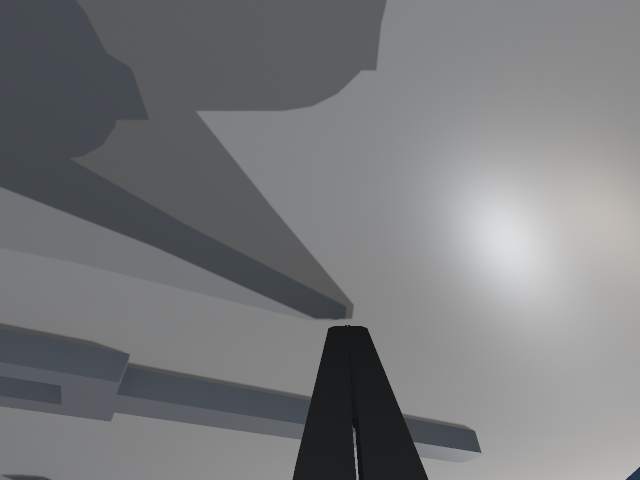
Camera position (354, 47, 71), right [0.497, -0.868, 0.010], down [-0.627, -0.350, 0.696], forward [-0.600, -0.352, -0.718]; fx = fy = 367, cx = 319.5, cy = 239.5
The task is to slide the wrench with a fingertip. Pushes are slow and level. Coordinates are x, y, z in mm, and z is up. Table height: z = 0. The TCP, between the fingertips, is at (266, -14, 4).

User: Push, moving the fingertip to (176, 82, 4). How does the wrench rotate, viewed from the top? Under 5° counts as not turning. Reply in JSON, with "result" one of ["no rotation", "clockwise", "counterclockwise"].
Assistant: {"result": "counterclockwise"}

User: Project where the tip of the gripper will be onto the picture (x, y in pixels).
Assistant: (12, 376)

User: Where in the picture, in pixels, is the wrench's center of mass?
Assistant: (258, 412)

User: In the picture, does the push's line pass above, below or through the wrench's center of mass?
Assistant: Above it
